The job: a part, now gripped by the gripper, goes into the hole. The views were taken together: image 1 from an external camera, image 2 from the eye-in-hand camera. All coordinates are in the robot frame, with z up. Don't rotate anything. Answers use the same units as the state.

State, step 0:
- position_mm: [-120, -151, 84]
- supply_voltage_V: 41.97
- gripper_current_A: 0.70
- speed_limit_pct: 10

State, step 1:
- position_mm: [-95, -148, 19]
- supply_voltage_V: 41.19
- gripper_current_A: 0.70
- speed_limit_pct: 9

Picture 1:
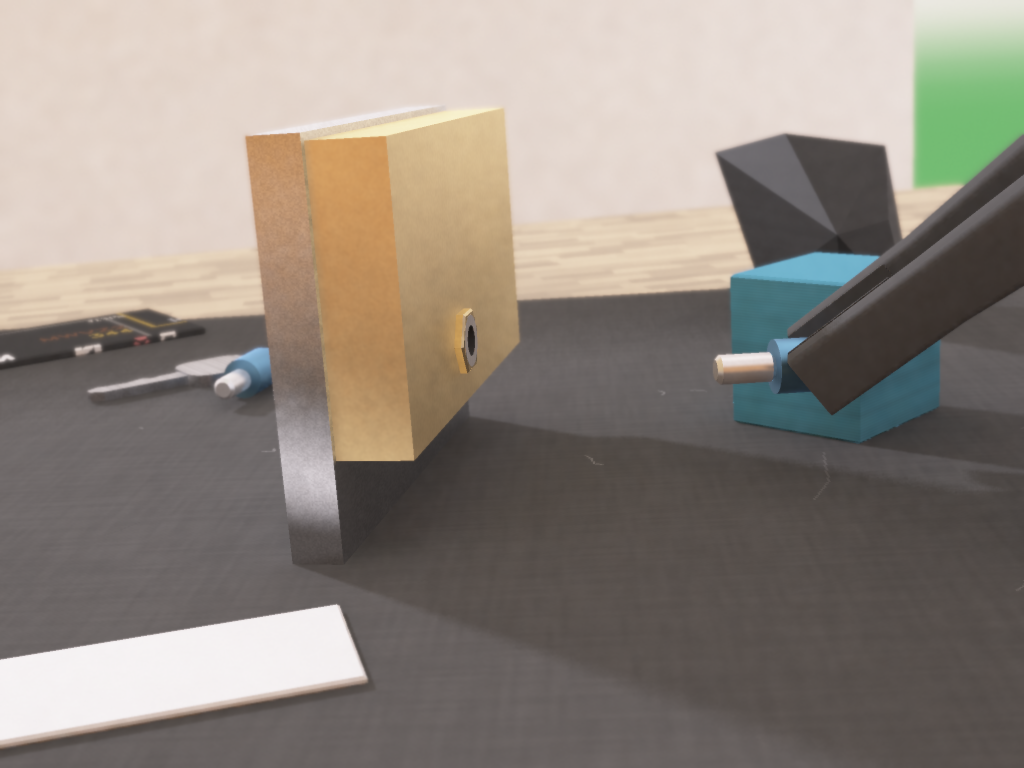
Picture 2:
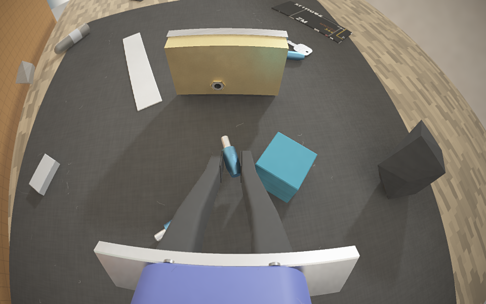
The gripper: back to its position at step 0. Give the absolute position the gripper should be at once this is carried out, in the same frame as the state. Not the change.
[-120, -151, 84]
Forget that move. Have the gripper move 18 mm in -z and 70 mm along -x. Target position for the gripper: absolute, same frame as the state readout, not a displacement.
[-165, -148, 1]
